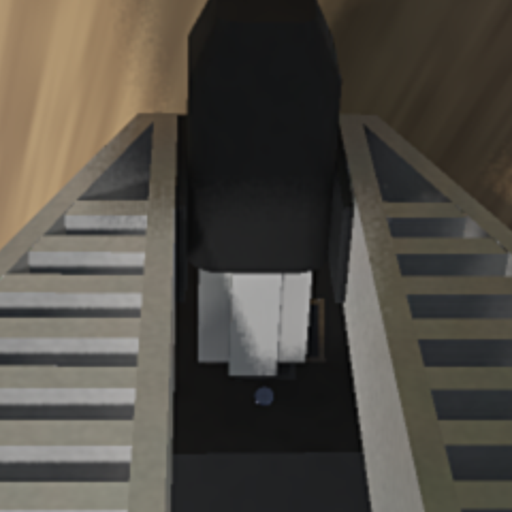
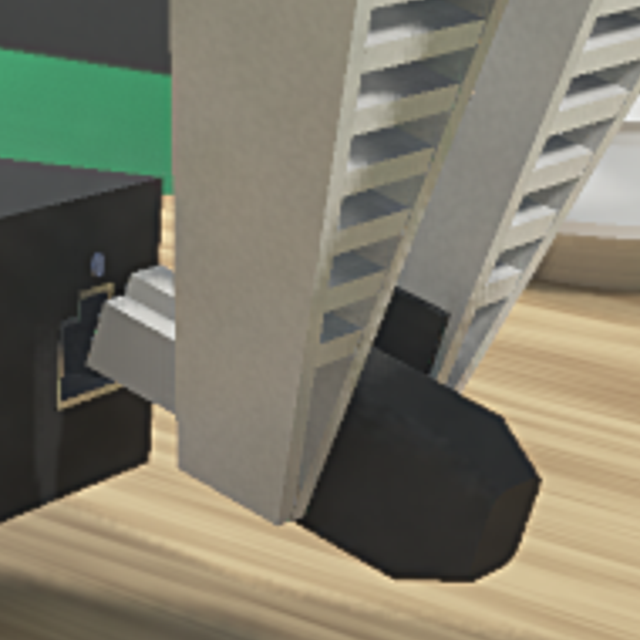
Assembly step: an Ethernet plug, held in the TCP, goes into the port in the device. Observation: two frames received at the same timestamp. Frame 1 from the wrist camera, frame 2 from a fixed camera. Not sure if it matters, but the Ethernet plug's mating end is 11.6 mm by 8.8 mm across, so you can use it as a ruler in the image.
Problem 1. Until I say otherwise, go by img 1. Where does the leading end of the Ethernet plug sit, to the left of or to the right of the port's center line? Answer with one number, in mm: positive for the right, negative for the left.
-1.9
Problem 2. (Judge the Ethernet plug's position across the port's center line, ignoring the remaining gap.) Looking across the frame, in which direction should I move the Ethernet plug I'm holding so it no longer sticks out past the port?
To the right.
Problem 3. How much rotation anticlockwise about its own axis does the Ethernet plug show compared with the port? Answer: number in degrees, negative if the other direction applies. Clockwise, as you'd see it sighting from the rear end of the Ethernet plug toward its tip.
+4
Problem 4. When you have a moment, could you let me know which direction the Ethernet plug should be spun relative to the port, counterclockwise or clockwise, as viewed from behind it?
Clockwise
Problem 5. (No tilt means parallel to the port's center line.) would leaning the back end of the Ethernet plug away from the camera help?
no
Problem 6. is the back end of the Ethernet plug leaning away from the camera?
yes
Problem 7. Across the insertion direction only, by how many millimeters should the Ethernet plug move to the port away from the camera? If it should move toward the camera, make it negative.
+3.1 mm
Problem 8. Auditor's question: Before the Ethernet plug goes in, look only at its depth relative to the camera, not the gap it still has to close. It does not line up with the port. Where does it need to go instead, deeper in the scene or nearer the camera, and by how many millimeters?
Deeper in the scene, 3.1 mm
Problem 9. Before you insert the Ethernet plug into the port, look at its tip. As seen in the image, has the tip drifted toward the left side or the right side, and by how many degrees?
The left side, 9 degrees
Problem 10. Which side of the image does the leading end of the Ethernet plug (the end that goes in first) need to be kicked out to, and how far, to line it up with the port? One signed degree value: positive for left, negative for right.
-9°
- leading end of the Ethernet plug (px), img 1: (250, 343)
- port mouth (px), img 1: (266, 331)
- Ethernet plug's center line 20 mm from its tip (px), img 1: (257, 194)
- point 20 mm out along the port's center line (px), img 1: (250, 226)
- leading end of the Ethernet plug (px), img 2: (129, 320)
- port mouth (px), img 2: (92, 354)
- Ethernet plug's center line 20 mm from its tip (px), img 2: (302, 416)
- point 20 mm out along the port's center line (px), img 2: (287, 384)
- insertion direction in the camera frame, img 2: [-0.85, -0.11, 0.51]
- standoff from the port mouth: 3.0 mm
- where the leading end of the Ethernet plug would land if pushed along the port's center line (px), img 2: (100, 316)
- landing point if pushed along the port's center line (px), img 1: (253, 357)
